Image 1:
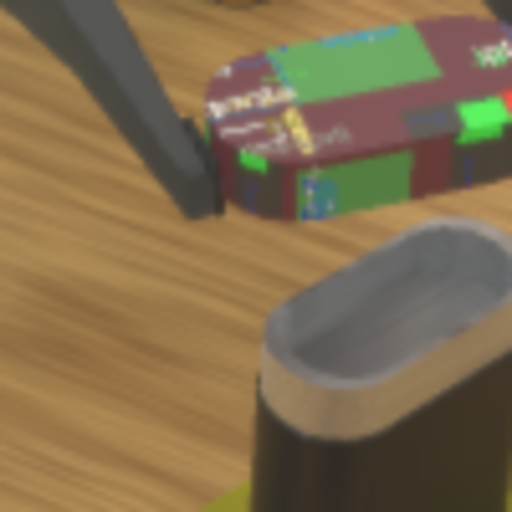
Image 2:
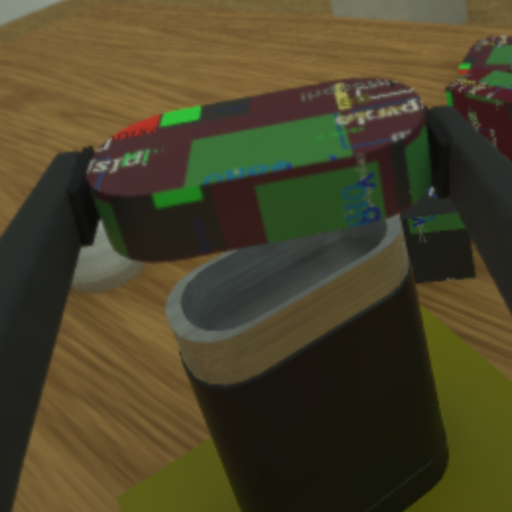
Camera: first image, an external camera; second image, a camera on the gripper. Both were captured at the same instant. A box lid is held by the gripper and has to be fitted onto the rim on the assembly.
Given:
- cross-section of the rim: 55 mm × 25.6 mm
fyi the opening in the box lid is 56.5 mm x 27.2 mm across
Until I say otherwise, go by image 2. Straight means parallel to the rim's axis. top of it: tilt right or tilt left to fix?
left

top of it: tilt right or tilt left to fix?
left

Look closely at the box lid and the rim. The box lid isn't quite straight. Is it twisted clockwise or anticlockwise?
clockwise

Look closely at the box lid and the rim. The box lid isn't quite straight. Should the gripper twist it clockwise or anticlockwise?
anticlockwise

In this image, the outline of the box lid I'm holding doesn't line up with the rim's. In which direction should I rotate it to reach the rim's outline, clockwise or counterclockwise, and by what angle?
Counterclockwise, 25.4°.

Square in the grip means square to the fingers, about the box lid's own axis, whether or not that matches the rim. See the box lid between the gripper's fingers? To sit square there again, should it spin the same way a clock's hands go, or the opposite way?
It should spin the opposite way to a clock's hands, by 2.5°.

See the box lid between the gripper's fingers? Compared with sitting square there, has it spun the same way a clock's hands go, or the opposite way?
It has spun the same way as a clock's hands, by 2.5°.

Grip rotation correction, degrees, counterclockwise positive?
+2.5°

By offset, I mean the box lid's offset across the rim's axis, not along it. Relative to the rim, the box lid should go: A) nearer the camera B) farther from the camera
B

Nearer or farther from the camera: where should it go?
farther
